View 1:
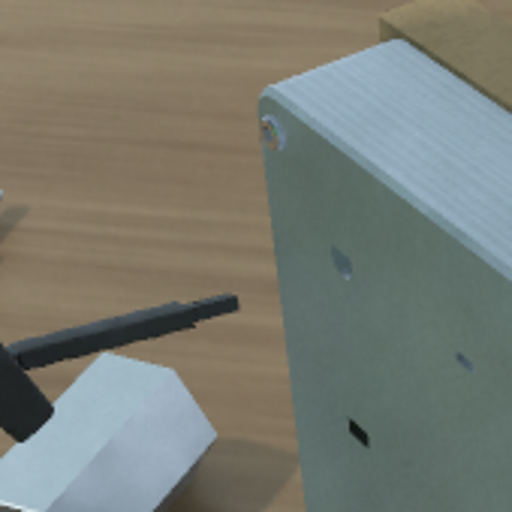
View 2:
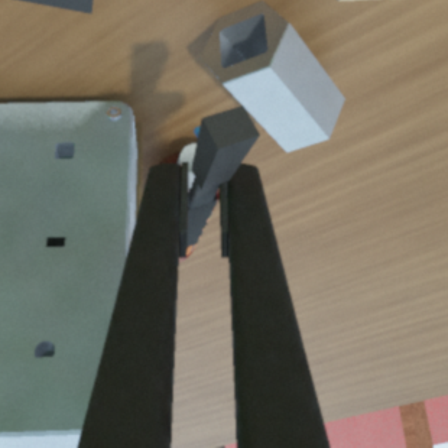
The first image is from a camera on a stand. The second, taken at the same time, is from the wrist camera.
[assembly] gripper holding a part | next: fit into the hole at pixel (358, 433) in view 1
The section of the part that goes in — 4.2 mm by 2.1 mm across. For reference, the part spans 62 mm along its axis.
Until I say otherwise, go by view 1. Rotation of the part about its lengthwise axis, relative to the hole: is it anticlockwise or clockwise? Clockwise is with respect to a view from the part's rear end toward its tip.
Anticlockwise
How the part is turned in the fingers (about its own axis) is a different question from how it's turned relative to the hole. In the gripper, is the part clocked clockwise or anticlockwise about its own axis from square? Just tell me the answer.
Anticlockwise
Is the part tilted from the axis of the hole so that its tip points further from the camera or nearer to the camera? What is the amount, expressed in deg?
7 degrees nearer
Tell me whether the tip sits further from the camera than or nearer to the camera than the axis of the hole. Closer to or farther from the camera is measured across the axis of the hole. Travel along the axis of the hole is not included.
Further
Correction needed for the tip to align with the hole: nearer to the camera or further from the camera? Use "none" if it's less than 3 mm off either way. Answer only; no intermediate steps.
Nearer
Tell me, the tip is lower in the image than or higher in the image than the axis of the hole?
Higher
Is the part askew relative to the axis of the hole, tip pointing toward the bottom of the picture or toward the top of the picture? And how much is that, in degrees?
8 degrees down
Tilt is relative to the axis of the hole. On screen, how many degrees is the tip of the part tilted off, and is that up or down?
8°, down
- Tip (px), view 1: x=234, y=301
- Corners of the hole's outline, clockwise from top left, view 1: x=348, y=417, x=367, y=434, x=369, y=449, x=350, y=432
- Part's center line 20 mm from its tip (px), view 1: x=96, y=336
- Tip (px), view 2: x=175, y=255
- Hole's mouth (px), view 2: x=55, y=241
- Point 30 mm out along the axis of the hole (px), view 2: x=36, y=183
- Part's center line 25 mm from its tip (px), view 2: x=193, y=212
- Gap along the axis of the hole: 0.6 mm
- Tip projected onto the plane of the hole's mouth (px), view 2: x=175, y=256
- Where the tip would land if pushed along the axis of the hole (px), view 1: x=238, y=300
